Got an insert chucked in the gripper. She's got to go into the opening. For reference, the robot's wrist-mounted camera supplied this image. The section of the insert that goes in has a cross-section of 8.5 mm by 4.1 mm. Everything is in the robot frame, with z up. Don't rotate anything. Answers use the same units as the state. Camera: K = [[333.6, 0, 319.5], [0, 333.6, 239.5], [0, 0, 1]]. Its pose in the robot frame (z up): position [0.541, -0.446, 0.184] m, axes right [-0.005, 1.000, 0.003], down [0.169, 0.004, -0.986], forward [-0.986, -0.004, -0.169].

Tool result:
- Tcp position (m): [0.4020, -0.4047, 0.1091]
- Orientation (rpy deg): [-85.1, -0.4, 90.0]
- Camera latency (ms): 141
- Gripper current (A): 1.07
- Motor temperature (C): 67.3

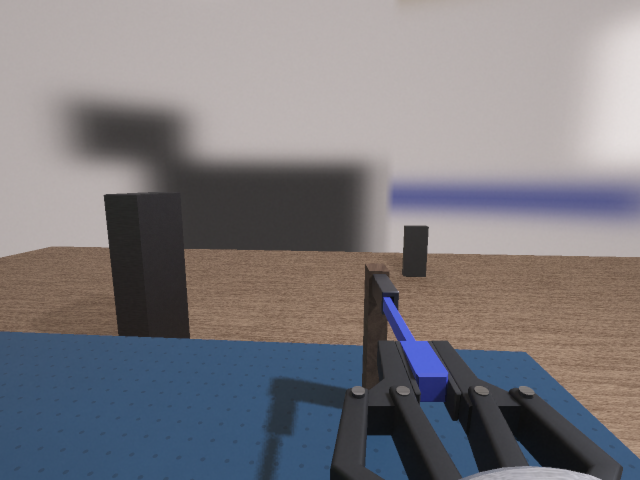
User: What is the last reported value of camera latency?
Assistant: 141 ms
